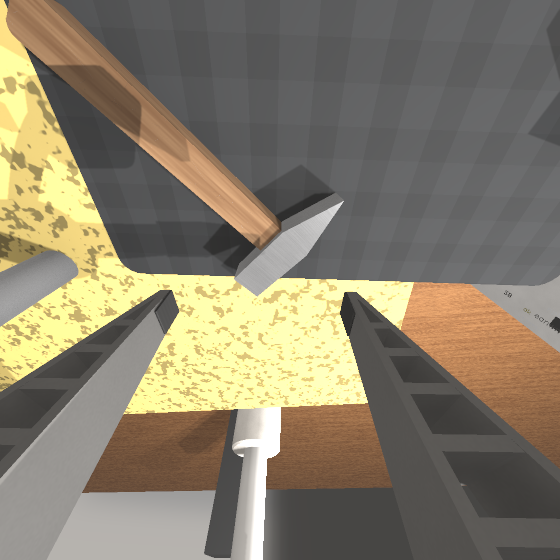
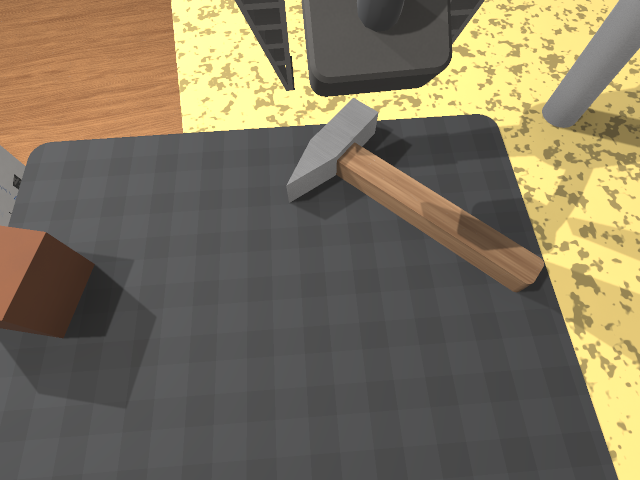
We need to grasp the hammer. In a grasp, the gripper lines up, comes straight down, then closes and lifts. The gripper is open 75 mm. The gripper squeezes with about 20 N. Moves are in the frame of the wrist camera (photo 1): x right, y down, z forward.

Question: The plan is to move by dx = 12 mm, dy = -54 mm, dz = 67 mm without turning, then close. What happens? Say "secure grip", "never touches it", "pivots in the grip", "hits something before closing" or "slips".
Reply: hits something before closing
